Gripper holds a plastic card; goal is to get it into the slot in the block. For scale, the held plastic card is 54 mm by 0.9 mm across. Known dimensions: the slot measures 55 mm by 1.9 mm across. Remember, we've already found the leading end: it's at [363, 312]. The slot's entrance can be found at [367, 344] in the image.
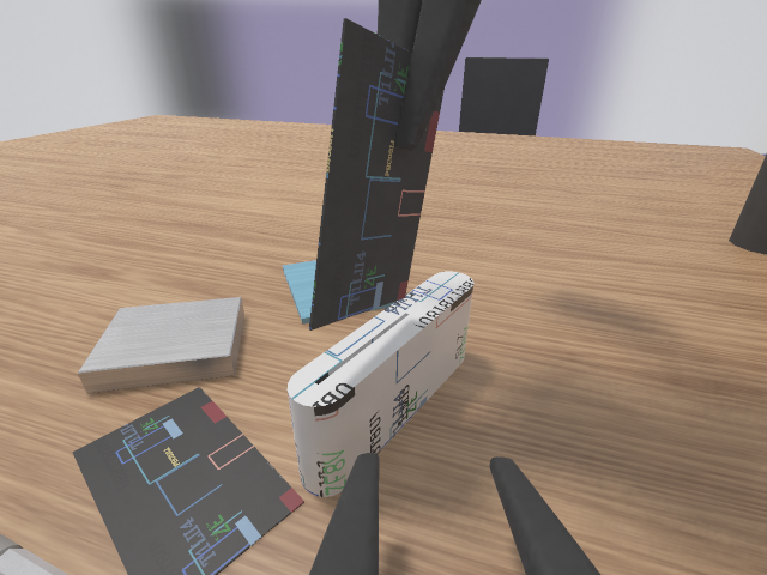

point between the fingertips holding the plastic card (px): [395, 146]
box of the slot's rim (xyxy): [315, 313, 408, 383]
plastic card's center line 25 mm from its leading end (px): [373, 245]
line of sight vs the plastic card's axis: 68°
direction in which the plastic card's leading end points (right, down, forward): [-0.16, 0.94, 0.32]
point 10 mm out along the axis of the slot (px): [366, 323]
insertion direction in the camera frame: [-0.01, 0.87, 0.50]
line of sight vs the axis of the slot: 53°
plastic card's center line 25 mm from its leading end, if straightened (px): [362, 249]
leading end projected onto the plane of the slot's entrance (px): [364, 346]
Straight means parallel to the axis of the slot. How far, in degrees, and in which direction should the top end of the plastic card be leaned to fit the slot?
9° to the left
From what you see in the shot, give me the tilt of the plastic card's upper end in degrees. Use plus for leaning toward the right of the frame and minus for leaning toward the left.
9°
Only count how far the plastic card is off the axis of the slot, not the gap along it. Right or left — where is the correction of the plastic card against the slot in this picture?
Right
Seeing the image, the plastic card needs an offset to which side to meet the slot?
The right
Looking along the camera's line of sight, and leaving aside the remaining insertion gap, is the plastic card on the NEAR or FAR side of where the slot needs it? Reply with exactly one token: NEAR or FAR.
NEAR
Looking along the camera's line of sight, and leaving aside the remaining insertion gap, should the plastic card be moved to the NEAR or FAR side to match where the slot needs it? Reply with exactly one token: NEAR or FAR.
FAR
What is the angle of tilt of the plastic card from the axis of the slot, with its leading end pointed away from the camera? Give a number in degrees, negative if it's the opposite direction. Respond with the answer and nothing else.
-11
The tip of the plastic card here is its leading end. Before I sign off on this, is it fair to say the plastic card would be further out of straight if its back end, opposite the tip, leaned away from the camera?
Yes
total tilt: 14°
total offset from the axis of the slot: 1.9 mm
